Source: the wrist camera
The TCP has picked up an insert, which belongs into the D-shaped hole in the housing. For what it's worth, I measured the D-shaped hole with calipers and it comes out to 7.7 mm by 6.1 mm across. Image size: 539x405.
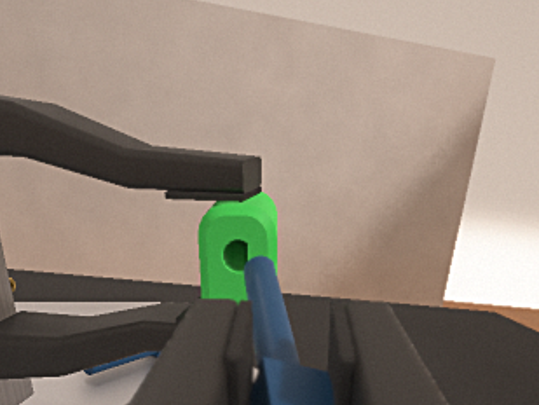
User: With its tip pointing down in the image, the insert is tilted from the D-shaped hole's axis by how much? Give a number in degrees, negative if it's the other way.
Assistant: -9.7

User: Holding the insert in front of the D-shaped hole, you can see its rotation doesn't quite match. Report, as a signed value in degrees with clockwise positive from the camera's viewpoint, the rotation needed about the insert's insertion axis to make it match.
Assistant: -18.1 degrees

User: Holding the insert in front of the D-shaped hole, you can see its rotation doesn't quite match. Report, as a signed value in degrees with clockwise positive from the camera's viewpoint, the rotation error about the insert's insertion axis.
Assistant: +18.1 degrees

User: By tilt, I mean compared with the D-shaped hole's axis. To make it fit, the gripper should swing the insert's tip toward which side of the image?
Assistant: Right

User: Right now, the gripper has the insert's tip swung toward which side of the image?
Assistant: Left

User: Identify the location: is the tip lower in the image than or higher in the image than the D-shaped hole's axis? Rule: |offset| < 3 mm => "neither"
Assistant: neither

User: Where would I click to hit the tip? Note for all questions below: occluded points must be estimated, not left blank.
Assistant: [260, 271]

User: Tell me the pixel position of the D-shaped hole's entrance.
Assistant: [238, 256]

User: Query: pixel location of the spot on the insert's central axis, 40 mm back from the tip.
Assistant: [281, 373]

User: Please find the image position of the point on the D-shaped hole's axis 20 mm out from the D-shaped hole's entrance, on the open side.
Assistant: [231, 277]

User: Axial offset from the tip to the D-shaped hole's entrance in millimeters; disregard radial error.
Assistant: Unclear when looking along the axis: about 10 to 24 mm. A side view would help.

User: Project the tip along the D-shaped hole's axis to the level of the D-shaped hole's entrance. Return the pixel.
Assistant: [262, 255]

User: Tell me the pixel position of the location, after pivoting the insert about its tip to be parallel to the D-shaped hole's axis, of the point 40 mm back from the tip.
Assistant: [251, 335]
